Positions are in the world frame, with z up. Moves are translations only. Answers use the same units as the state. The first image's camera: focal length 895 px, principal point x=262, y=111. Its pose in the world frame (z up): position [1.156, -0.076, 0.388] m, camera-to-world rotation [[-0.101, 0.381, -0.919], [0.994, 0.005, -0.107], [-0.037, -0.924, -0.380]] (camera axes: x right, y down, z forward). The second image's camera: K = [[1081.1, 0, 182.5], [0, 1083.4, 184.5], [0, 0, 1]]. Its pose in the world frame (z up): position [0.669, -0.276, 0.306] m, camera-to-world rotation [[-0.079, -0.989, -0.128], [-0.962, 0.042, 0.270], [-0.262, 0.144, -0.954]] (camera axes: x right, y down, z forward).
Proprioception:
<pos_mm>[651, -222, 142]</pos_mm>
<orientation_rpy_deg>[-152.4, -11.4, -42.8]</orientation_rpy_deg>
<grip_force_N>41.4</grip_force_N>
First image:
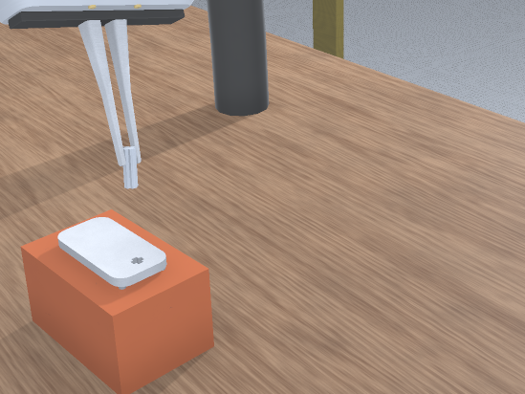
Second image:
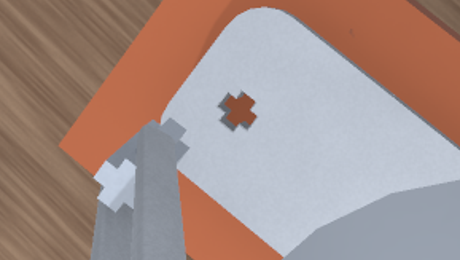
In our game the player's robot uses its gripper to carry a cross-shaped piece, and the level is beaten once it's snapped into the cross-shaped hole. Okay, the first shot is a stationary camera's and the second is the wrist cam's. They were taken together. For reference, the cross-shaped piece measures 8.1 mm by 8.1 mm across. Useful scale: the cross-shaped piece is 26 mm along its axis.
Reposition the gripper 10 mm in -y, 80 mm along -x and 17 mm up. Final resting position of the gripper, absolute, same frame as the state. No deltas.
[571, -232, 159]
